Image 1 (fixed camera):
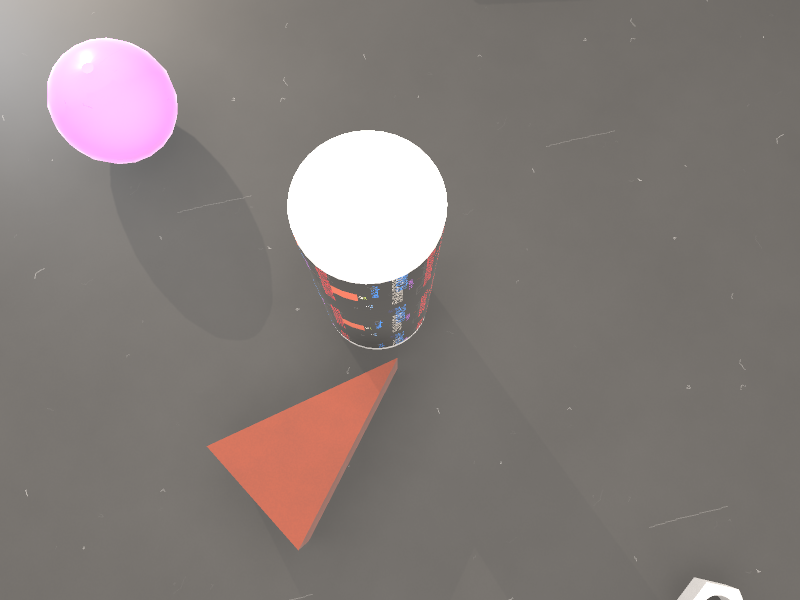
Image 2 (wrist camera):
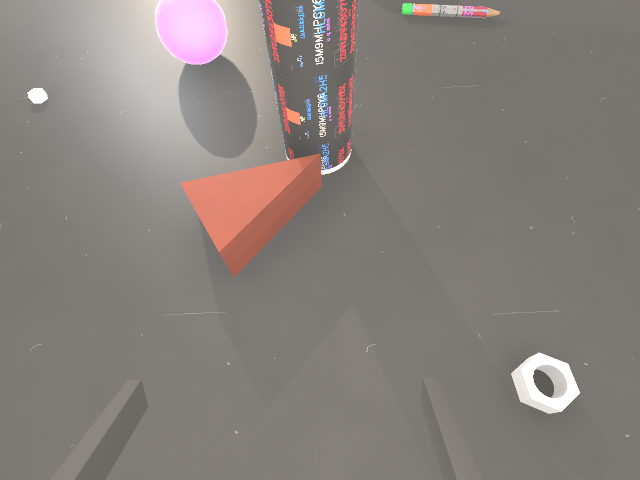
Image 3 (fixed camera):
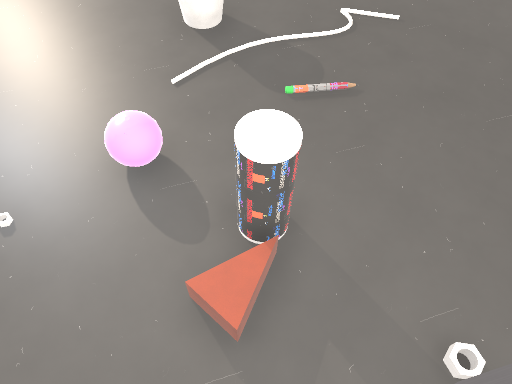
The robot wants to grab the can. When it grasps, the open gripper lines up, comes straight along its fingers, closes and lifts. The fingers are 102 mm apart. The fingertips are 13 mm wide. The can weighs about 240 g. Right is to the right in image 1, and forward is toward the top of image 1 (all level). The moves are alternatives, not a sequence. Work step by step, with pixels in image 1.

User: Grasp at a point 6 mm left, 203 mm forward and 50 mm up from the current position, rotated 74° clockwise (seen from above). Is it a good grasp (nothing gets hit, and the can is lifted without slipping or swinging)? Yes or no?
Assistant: Open fingertips: (369, 57) and (514, 302)
Their height above the table: 130 mm
Way in: clear.
The fingers overlap it by 14 mm from their tips.
They meet a corner or a slope.
That's too steep for friction to hold.
Answer: No

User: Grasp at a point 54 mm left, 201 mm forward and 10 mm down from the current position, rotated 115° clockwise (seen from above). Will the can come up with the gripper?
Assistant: Open fingertips: (284, 351) and (344, 130)
Their height above the table: 70 mm
Way in: clear.
The fingers overlap it by 5 mm from their tips.
They meet a corner or a slope.
That's too steep for friction to hold.
Answer: No

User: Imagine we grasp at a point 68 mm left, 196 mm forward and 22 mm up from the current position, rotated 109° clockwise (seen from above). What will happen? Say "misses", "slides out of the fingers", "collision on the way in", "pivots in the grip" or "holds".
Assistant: Open fingertips: (247, 353) and (291, 100)
Their height above the table: 102 mm
Way in: clear.
Between the pads: nothing. They close 10 mm short of it.
Answer: misses

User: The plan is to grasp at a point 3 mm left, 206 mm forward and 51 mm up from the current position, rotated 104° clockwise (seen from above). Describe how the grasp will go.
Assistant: Open fingertips: (444, 308) and (450, 32)
Their height above the table: 131 mm
Way in: clear.
The fingers overlap it by 12 mm from their tips.
They meet a corner or a slope.
That's too steep for friction to hold.
Answer: It slips out of the fingers as they lift.

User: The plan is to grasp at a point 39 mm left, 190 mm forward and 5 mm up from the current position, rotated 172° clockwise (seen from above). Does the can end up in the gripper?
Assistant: Open fingertips: (226, 290) and (467, 210)
Their height above the table: 85 mm
Way in: clear.
The fingers overlap it by 36 mm from their tips.
Width at the pads: 52 mm
Once gripped, the pads press on it about 5° from head-on.
Weight: about 240 g
Center of mass: (373, 262)
The pads can hold that.
Answer: Yes.

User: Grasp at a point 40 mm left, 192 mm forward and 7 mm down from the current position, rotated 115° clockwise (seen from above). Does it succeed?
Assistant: Open fingertips: (319, 372) and (377, 146)
Their height above the table: 73 mm
Way in: clear.
The fingers overlap it by 27 mm from their tips.
Width at the pads: 50 mm
Once gripped, the pads press on it about 15° from head-on.
Weight: about 240 g
Center of mass: (373, 262)
The pads can hold that.
Answer: Yes

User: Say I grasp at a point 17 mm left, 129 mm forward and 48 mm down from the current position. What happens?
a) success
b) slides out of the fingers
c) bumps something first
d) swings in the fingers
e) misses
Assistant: Open fingertips: (292, 436) and (511, 390)
Their height above the table: 32 mm
Way in: a finger hits the triangular block at (296, 469).
Answer: c
